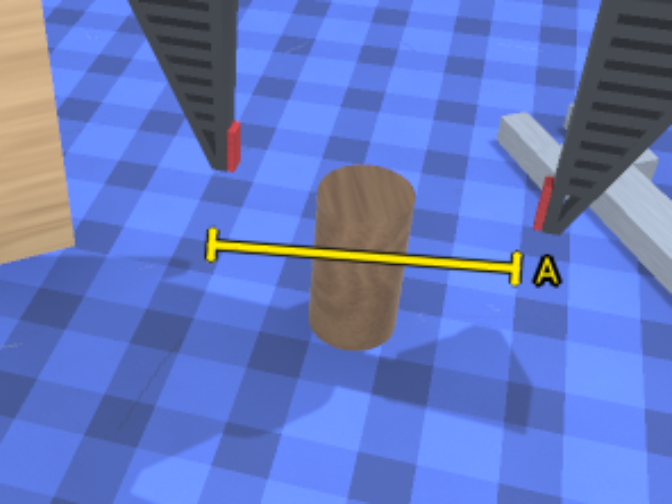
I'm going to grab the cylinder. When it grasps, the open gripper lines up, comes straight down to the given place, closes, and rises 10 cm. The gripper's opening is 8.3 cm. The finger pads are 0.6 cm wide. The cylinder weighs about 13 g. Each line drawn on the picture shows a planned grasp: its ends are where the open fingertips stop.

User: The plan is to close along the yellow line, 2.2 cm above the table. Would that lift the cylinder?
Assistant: Yes
